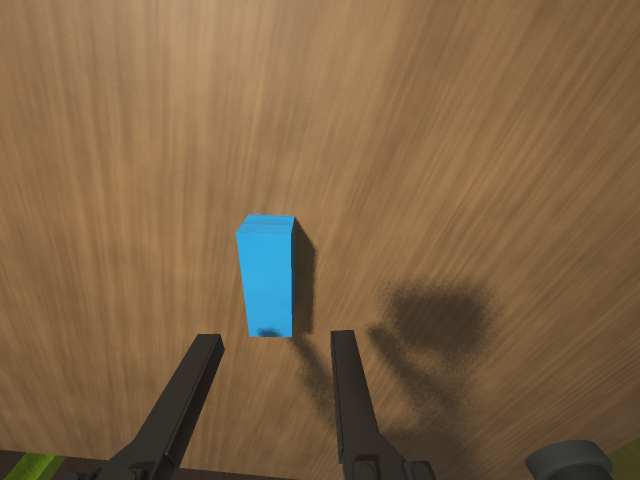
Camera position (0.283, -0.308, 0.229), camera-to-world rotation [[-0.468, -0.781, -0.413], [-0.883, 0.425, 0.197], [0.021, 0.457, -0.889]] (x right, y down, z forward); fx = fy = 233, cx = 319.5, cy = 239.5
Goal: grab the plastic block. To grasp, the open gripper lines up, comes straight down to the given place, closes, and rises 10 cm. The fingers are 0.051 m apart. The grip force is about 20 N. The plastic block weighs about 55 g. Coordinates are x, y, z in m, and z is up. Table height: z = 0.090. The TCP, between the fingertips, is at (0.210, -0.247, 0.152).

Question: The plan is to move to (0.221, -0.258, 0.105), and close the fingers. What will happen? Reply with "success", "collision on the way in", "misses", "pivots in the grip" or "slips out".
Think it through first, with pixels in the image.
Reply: Open fingertips: (251, 262) and (333, 260)
Their height above the table: 0.015 m
Way in: a finger hits the plastic block at (246, 273).
Answer: collision on the way in

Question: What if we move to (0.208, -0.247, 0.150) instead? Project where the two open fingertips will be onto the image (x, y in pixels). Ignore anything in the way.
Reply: (225, 341) and (331, 338)

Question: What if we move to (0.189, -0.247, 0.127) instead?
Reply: (259, 327) and (343, 325)

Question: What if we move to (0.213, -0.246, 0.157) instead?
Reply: (211, 348) and (325, 345)

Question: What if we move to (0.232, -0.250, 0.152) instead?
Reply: (194, 309) and (312, 306)

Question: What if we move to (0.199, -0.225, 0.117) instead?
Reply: (224, 318) and (303, 316)

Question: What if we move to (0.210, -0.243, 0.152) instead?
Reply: (216, 344) and (322, 341)

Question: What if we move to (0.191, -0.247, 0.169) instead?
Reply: (236, 399) and (351, 395)

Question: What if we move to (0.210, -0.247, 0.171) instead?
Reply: (205, 383) and (333, 379)
